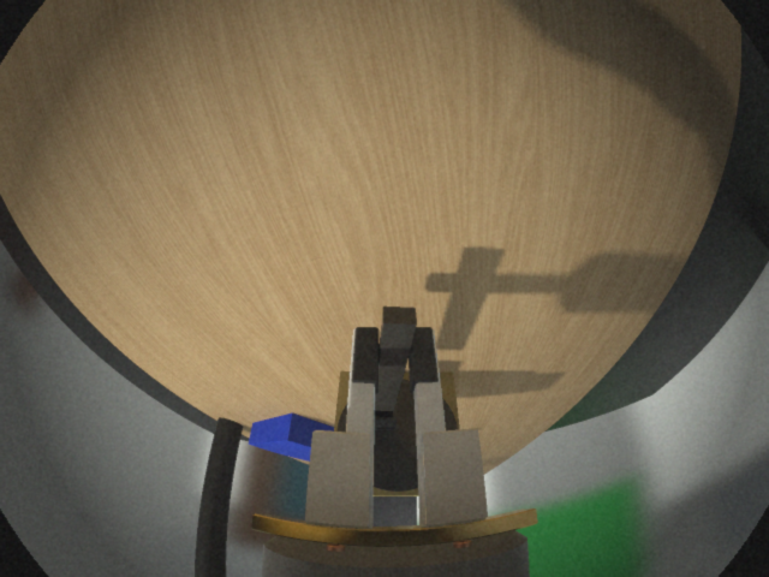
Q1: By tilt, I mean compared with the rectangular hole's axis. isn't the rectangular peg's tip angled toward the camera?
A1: yes
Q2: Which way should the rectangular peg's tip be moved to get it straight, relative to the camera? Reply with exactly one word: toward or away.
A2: away
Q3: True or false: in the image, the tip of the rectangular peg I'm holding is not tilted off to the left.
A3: False
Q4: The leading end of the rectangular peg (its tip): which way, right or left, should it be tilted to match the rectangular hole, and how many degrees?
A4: Right, 4°
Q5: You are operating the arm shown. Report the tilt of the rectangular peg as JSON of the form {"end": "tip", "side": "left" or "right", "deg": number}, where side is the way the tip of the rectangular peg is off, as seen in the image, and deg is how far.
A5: {"end": "tip", "side": "left", "deg": 4}
